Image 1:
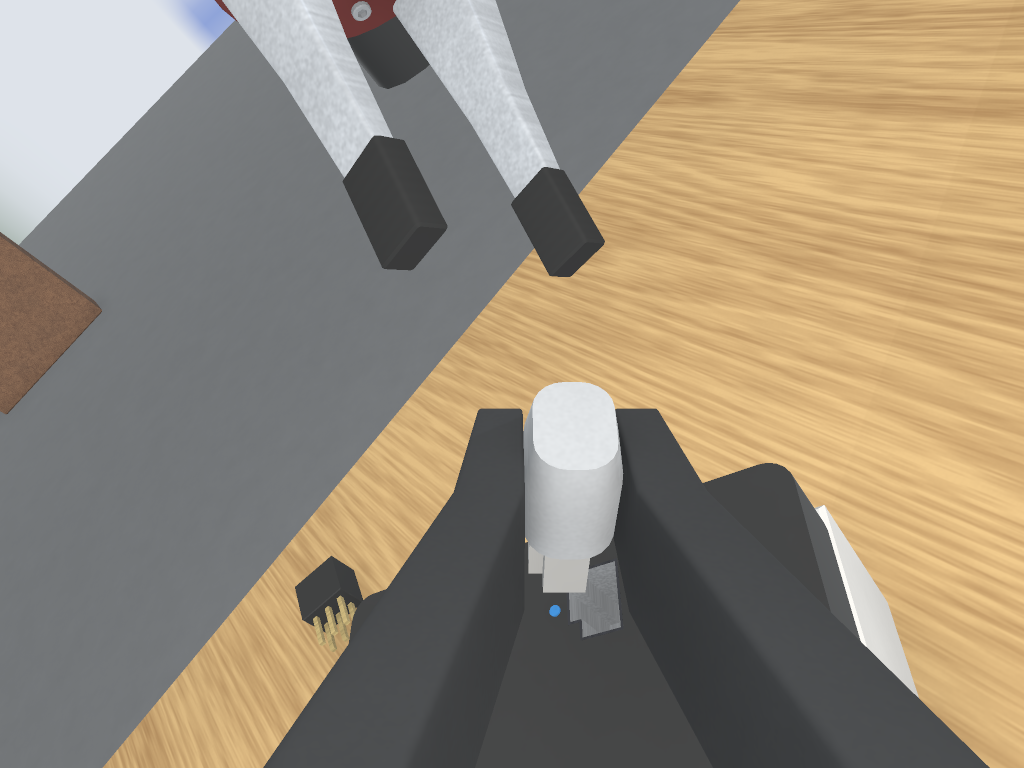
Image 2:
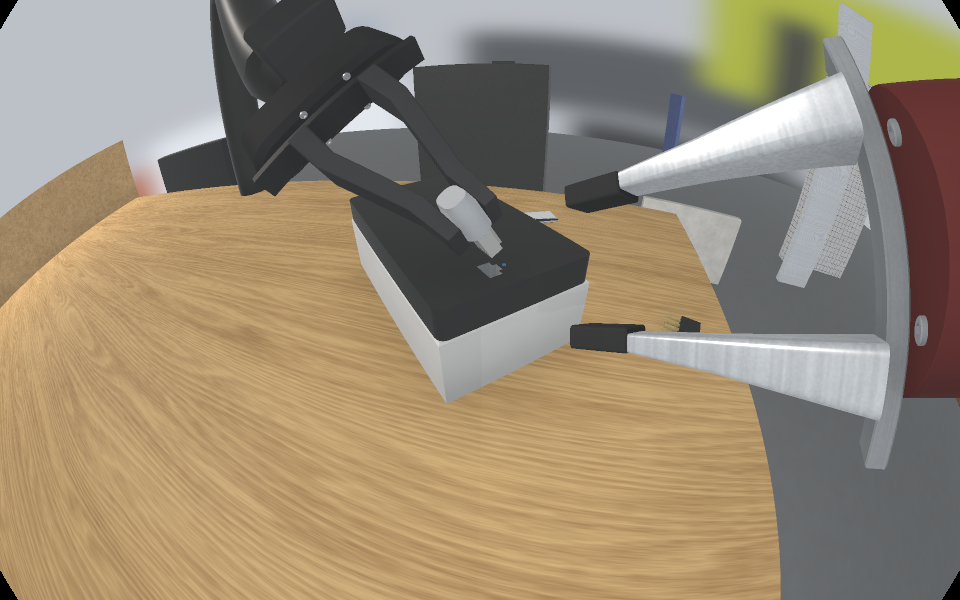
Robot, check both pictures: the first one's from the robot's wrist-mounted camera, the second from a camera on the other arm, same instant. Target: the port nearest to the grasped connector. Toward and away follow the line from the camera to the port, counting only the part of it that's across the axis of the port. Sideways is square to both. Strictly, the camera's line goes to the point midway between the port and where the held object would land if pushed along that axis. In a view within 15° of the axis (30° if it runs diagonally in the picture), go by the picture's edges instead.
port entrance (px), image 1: x=599, y=598
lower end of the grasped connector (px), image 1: x=562, y=560
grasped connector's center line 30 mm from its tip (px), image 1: x=572, y=445
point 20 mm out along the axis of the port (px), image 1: x=537, y=546
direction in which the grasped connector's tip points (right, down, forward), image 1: [0.00, 0.67, 0.74]
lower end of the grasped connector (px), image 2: x=490, y=248
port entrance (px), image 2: x=489, y=270
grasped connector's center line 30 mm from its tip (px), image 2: x=456, y=204
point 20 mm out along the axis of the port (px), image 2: x=489, y=232
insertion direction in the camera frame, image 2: [0.01, 0.79, 0.61]
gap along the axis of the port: 13 mm
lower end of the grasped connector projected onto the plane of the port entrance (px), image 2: x=490, y=271
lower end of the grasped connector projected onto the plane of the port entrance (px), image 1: x=600, y=592
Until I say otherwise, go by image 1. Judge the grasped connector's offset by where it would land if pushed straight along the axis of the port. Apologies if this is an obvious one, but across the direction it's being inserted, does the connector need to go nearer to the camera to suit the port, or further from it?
nearer
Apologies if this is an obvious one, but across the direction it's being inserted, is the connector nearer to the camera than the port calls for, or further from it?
further
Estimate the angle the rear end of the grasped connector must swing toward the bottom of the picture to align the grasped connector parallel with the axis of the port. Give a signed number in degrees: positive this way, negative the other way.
24
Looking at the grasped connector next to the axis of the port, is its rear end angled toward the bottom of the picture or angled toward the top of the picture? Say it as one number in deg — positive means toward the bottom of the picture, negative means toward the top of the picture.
-24
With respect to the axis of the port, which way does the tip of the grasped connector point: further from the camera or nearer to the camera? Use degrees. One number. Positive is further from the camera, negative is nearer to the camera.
23
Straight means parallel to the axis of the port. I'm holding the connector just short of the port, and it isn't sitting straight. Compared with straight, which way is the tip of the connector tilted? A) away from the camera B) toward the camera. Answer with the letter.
A
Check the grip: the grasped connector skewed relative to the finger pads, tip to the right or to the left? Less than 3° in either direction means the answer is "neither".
neither
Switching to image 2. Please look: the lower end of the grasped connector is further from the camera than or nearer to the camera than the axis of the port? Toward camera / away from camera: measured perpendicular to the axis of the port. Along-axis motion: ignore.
nearer
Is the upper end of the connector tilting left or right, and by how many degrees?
Left, 27 degrees
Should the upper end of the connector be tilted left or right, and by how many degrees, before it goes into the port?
Right, 27 degrees
